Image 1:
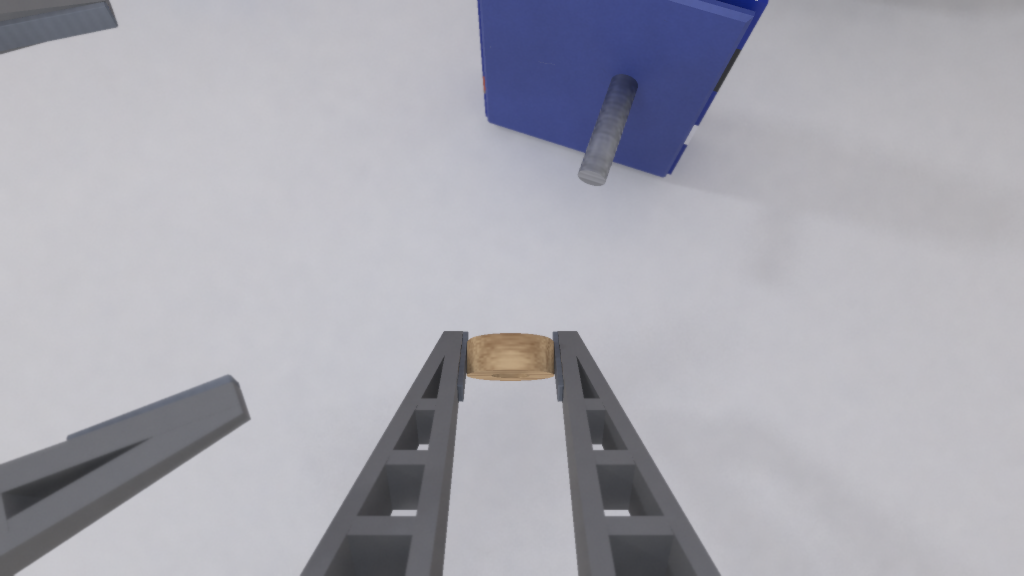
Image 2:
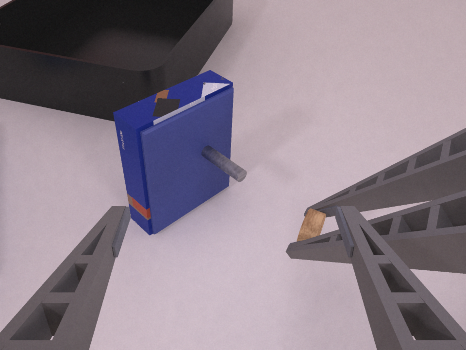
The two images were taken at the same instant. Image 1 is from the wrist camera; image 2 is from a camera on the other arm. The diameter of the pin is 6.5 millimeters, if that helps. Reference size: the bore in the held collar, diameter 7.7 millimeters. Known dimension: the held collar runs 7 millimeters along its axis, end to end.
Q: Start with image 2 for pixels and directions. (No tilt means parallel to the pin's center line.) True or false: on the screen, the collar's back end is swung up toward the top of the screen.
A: True

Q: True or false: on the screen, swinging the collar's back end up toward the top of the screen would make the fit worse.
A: True

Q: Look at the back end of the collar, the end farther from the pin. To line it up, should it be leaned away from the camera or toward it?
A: Toward it

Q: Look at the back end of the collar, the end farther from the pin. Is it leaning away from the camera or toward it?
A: Away

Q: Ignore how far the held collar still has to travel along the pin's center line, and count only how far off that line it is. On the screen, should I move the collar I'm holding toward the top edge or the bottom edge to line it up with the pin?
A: top

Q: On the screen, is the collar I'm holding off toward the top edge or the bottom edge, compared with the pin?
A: bottom

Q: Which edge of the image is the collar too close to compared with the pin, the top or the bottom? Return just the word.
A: bottom

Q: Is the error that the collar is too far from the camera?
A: No

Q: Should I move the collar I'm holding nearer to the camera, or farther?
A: I should move it farther.
